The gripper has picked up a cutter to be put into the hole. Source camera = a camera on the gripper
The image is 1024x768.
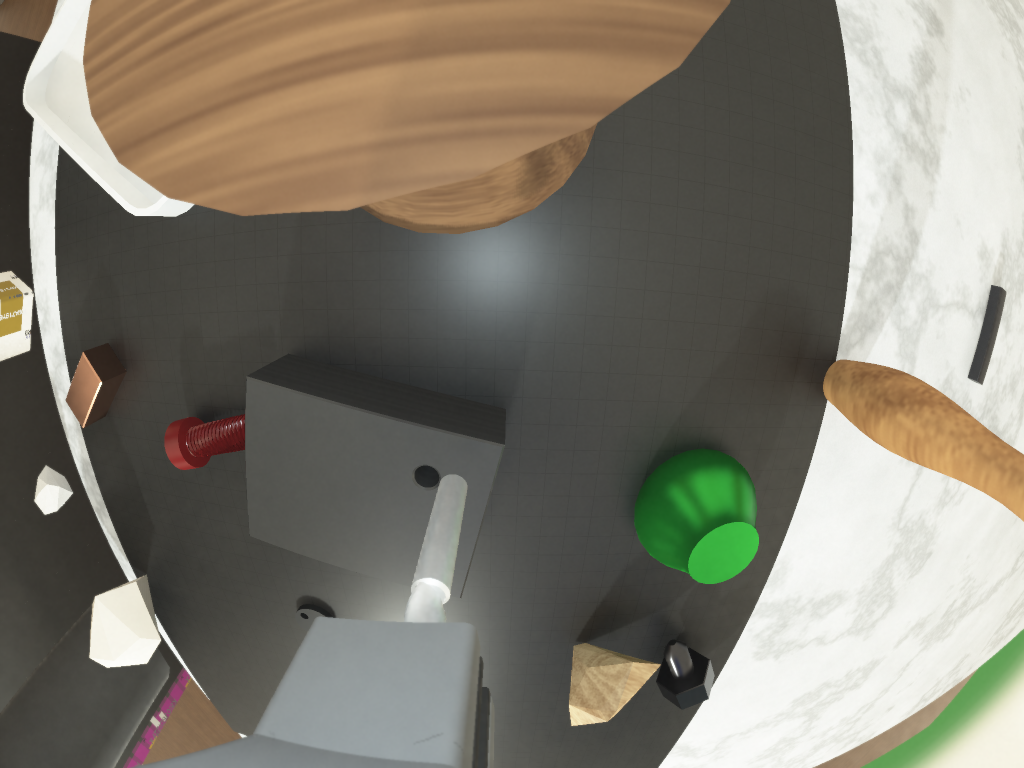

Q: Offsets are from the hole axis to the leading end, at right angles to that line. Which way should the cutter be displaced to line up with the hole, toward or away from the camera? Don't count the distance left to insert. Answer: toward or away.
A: away

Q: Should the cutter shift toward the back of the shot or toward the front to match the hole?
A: Toward the back

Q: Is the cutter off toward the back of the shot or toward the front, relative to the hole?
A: Toward the front

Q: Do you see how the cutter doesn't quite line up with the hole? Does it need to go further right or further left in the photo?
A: It needs to go further left.

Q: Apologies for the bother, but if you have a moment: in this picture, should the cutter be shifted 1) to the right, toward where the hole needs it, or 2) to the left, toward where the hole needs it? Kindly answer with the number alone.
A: 2

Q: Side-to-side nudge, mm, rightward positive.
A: -7.0 mm
